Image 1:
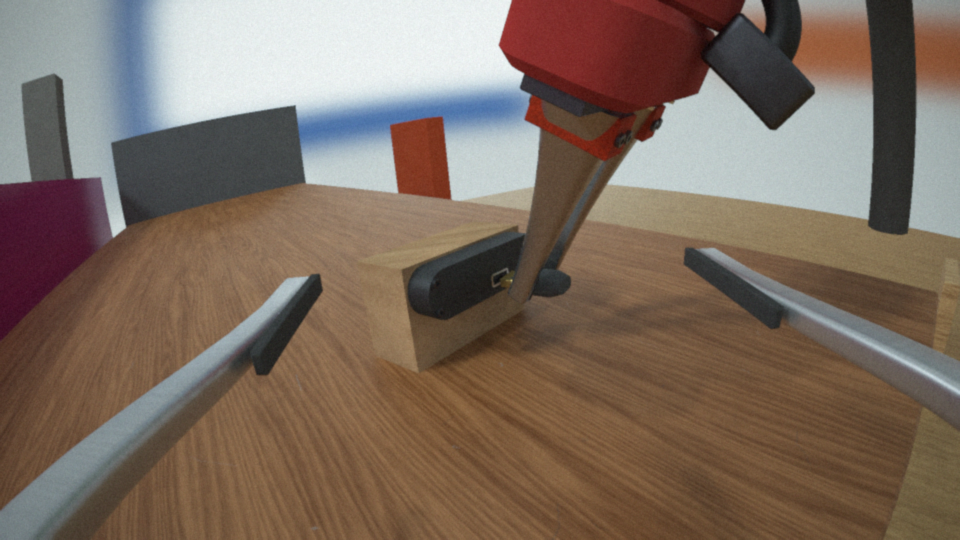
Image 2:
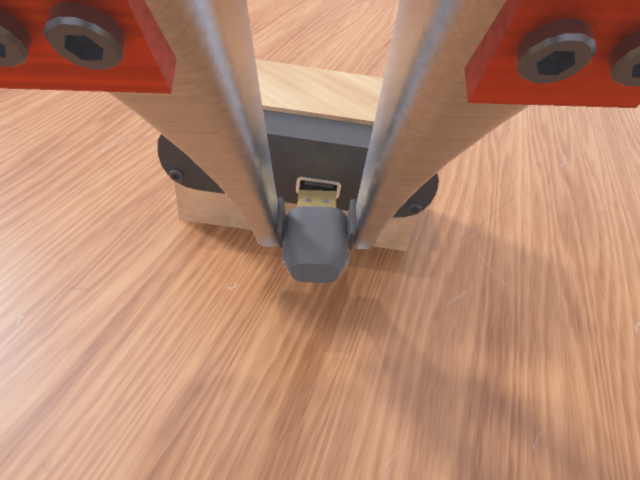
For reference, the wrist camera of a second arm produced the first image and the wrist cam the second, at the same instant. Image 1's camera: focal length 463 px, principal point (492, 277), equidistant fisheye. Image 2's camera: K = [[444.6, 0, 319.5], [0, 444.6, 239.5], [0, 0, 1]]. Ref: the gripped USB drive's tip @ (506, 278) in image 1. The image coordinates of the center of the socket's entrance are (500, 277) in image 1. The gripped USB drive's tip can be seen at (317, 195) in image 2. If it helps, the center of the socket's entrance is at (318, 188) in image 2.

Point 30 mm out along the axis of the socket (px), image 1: (547, 285)
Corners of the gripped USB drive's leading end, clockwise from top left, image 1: (499, 279), (511, 270), (513, 278), (500, 287)
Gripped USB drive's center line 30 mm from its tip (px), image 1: (556, 284)
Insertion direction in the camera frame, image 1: [-0.78, -0.13, 0.61]
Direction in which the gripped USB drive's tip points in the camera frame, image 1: [-0.81, -0.09, 0.58]
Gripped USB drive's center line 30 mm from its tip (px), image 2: (315, 260)
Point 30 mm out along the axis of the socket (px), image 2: (310, 251)
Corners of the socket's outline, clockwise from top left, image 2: (300, 179), (338, 184), (335, 196), (298, 191)
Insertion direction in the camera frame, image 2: [0.07, -0.68, 0.73]
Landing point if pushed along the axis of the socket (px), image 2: (318, 188)
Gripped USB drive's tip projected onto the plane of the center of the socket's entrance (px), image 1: (500, 277)

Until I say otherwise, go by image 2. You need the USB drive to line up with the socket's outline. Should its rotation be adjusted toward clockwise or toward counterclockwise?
It should be adjusted toward clockwise.

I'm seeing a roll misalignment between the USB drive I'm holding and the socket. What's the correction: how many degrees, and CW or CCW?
5.4° CW

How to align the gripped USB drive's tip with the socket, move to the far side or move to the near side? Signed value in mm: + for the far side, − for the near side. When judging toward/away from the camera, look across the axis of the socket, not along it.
0.0

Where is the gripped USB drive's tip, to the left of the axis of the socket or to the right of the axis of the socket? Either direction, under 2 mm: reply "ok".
ok

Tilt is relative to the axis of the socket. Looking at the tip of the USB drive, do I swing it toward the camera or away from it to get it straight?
Toward

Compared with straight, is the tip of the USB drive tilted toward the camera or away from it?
The tip is tilted 1.5° away from the camera.

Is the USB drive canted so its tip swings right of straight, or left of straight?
Left
